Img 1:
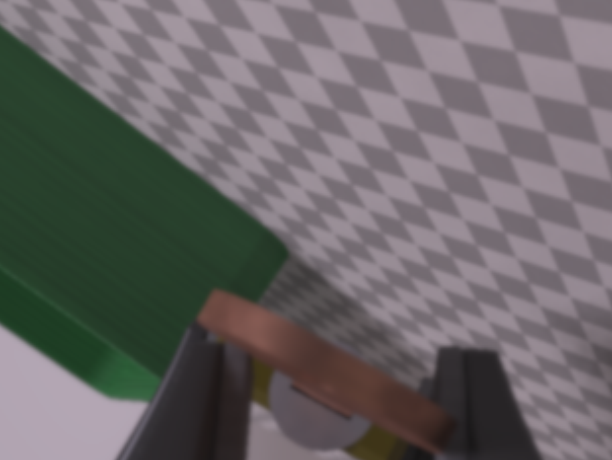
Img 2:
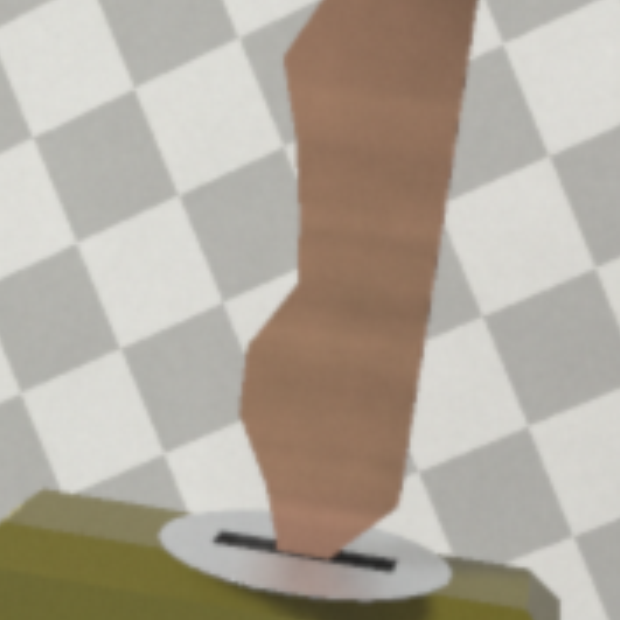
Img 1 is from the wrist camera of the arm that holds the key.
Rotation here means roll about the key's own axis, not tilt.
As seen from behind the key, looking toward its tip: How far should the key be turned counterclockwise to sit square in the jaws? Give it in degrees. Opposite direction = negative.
+26.7

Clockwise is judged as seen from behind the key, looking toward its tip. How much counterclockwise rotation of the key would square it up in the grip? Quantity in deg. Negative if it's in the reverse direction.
+26.7

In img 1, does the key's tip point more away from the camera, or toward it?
away
